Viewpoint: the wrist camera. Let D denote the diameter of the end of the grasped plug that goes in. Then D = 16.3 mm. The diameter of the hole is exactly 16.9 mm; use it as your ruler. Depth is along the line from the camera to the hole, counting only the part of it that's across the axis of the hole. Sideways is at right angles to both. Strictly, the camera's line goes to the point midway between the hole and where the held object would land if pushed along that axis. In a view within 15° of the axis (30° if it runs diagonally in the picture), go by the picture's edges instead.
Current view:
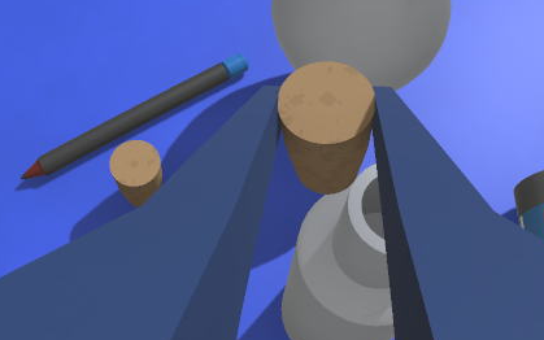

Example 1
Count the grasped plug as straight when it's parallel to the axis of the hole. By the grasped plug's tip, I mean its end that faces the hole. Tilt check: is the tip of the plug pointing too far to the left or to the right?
right

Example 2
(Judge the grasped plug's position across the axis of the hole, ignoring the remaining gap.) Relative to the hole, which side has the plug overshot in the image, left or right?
Left

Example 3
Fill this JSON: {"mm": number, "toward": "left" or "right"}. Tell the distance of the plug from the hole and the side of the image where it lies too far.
{"mm": 17, "toward": "left"}
